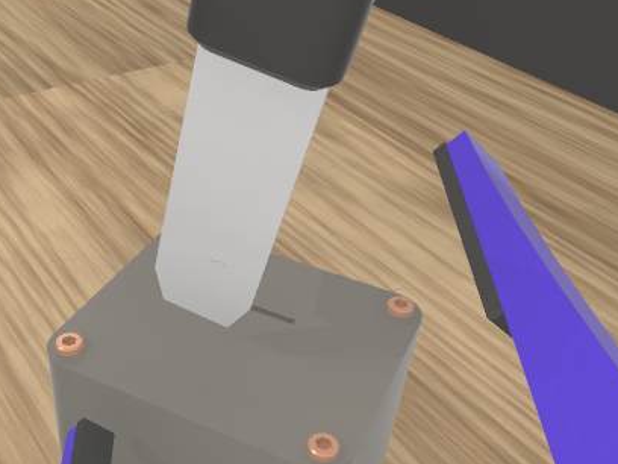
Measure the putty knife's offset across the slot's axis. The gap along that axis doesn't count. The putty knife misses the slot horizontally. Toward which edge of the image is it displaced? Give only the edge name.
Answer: left

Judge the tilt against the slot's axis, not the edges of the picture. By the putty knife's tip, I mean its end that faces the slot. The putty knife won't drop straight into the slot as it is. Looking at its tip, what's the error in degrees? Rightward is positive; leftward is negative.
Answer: -9°

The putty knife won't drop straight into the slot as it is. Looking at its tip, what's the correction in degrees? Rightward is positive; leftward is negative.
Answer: +9°

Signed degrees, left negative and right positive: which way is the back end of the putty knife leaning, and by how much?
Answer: +9°

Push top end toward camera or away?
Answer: away

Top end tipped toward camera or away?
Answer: toward

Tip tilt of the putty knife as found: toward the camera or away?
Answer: As found, the tip is tilted 11° away from the camera.

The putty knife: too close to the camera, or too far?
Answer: Too close

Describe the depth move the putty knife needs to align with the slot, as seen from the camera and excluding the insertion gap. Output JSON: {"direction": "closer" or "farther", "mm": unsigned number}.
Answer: {"direction": "farther", "mm": 18.3}

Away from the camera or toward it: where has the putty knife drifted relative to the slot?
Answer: Toward it

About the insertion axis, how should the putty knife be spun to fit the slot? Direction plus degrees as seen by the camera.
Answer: CW 6°

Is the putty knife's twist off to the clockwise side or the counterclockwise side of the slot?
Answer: counterclockwise

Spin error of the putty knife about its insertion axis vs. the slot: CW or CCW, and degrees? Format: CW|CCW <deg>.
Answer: CCW 6
